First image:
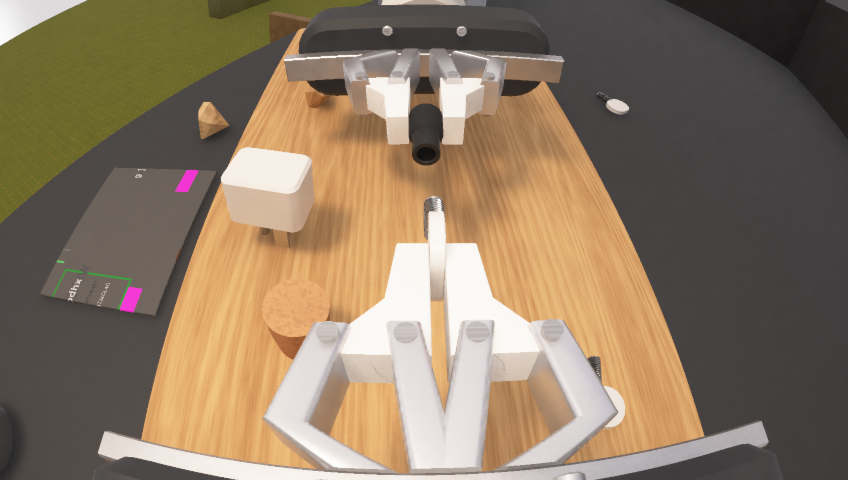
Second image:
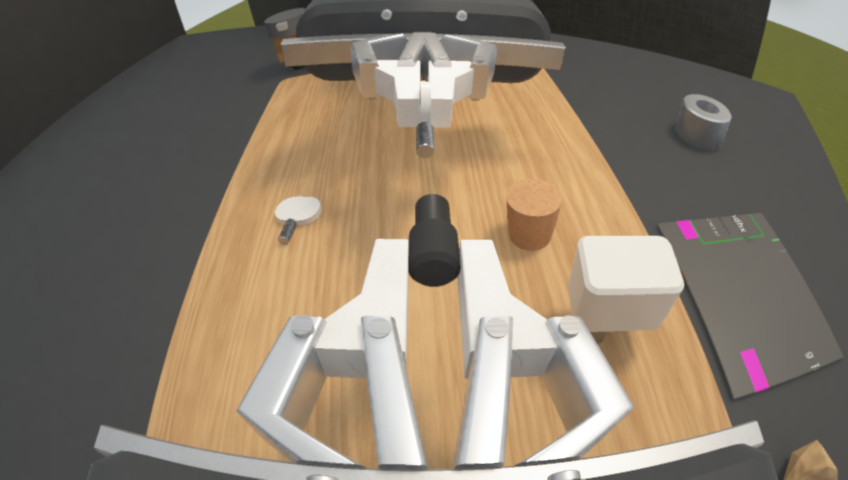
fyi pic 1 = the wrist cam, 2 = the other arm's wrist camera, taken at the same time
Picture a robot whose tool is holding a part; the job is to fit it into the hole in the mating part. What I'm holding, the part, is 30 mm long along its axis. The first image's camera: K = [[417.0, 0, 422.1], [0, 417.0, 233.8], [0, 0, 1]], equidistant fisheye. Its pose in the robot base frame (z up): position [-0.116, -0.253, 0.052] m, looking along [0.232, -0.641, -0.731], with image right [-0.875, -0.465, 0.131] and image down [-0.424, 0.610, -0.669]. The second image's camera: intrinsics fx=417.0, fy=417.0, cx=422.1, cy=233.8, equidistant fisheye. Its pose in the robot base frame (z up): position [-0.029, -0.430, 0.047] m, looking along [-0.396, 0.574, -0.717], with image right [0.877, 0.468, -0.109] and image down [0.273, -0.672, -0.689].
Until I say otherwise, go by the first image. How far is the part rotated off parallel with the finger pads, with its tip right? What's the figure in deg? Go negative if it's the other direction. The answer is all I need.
0
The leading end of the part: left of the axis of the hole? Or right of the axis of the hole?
right
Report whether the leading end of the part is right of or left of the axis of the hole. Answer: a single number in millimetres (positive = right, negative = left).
1.9
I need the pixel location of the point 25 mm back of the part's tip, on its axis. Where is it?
(436, 268)
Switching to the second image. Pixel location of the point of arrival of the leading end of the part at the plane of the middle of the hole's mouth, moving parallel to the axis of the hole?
(425, 201)
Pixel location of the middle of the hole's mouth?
(432, 207)
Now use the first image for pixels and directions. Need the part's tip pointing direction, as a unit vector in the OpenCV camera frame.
[-0.01, -0.69, 0.73]
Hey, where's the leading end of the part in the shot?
(433, 203)
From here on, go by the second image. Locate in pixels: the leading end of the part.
(425, 151)
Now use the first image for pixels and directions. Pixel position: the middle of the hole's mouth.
(426, 154)
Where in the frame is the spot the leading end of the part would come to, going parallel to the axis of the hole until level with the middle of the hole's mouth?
(431, 150)
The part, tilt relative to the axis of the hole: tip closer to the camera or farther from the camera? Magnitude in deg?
farther, 6°
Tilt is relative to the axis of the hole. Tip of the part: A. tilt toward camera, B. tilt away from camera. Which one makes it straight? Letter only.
A
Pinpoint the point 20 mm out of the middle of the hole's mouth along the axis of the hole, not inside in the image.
(427, 196)
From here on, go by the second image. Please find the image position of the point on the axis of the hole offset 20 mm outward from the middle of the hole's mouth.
(430, 165)
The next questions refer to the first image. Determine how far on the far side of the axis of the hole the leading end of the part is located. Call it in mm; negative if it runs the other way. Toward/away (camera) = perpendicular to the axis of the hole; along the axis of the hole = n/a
-2.0
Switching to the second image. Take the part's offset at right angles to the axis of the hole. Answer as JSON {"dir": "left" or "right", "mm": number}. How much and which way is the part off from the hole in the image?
{"dir": "left", "mm": 1.7}
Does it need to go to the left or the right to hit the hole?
right
